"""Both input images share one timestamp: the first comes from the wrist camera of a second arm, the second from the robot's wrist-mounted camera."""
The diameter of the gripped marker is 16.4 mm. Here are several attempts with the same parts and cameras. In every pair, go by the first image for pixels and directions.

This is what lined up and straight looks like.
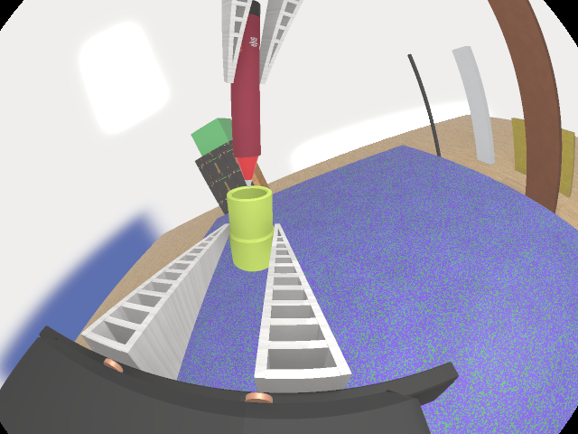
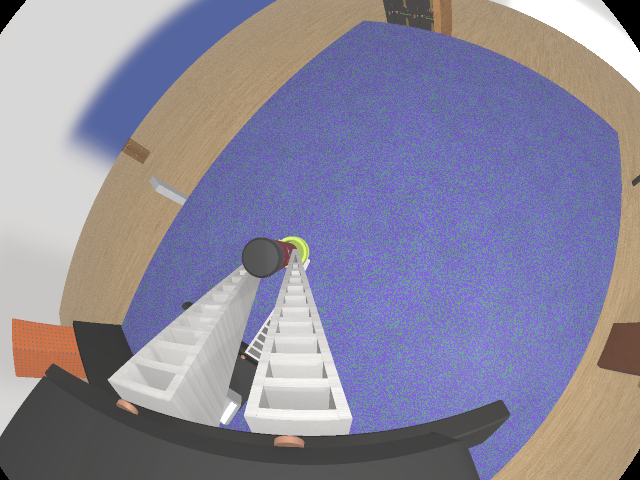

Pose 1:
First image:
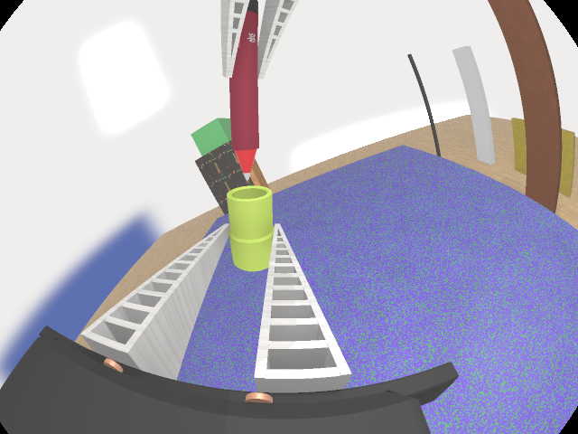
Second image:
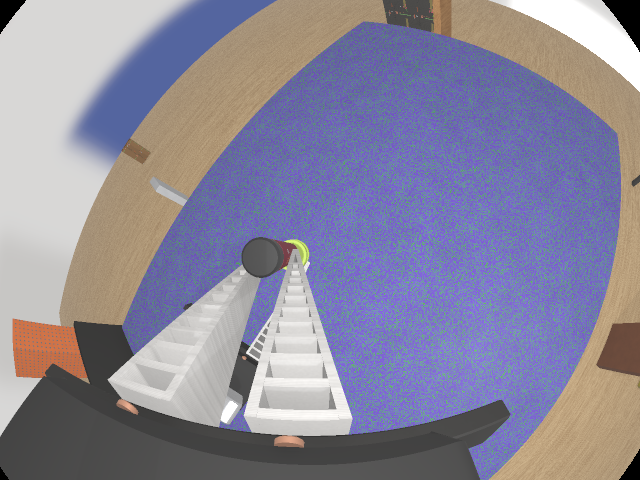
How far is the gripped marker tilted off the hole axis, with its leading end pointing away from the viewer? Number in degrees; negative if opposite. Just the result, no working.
0.0
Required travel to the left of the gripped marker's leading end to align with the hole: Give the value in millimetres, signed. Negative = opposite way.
-0.6
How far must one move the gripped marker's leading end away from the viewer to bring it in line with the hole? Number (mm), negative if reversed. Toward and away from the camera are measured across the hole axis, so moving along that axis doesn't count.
-2.6
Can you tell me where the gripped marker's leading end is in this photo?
x=247, y=179

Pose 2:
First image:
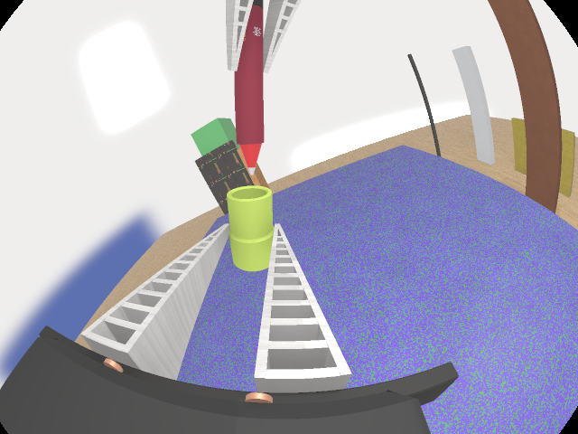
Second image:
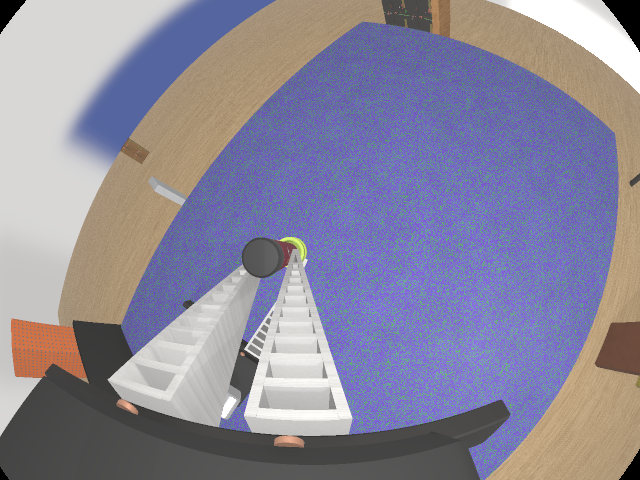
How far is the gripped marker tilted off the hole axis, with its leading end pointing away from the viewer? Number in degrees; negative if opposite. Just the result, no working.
0.1
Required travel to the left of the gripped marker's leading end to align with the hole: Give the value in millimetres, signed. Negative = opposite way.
2.3
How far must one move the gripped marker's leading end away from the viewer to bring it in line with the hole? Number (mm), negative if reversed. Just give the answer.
-1.1
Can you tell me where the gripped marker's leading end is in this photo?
x=252, y=174

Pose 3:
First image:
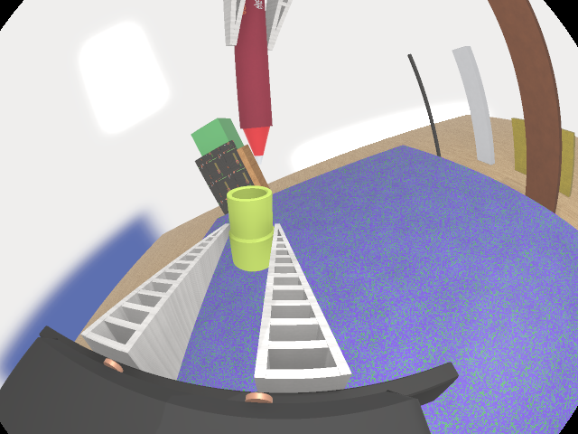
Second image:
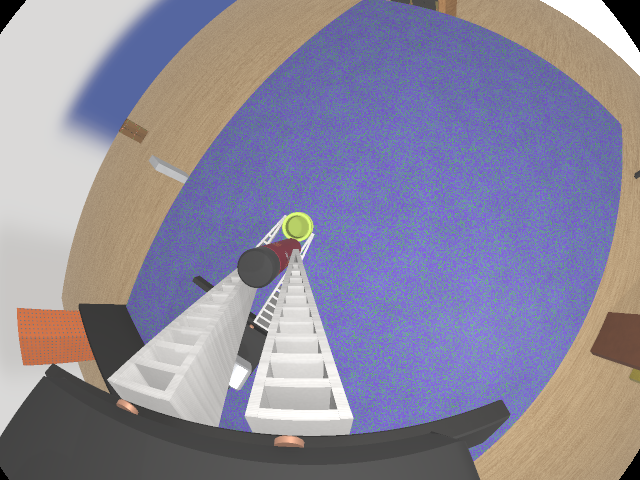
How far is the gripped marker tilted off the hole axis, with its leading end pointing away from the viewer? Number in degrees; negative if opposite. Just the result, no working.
0.1
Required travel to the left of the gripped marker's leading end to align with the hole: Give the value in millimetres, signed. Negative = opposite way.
6.7
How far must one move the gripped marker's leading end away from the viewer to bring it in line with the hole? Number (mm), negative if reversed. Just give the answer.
15.4
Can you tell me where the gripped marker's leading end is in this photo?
x=259, y=164

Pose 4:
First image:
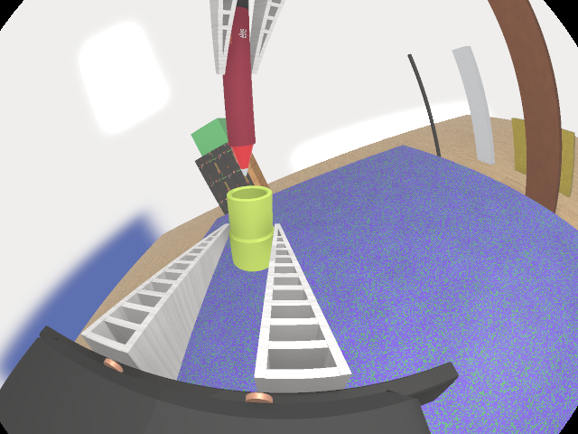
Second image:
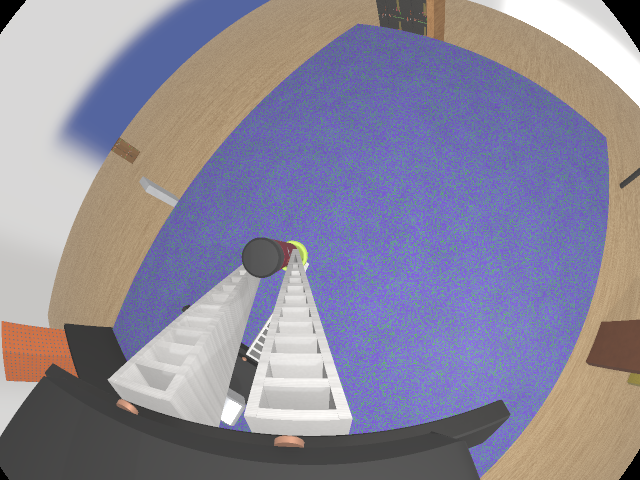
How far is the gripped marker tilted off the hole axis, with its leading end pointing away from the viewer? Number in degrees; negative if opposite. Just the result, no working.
1.3
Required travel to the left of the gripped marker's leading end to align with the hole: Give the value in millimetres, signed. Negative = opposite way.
-1.8
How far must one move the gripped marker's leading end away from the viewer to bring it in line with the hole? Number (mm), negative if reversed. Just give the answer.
-3.5
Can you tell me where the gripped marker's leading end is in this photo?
x=245, y=175

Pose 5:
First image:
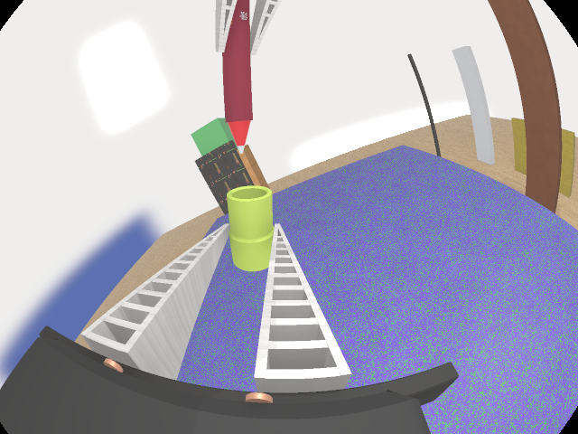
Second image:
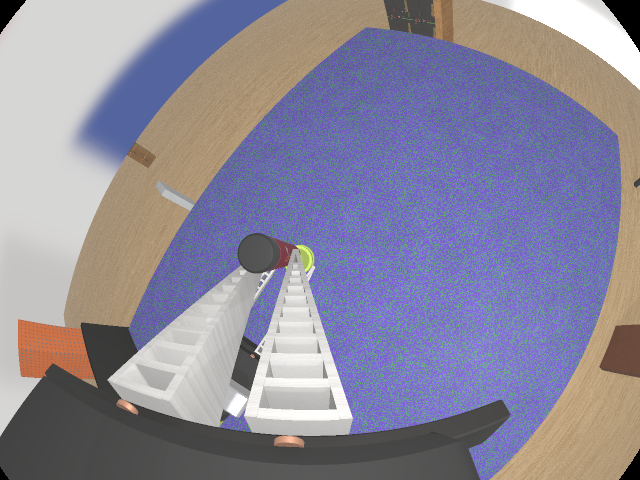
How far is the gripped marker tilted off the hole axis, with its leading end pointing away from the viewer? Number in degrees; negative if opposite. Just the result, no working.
-0.4
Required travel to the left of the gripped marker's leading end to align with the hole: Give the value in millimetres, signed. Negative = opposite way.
-3.4
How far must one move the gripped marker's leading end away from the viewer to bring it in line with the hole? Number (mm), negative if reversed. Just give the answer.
-4.3
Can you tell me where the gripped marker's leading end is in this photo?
x=241, y=153
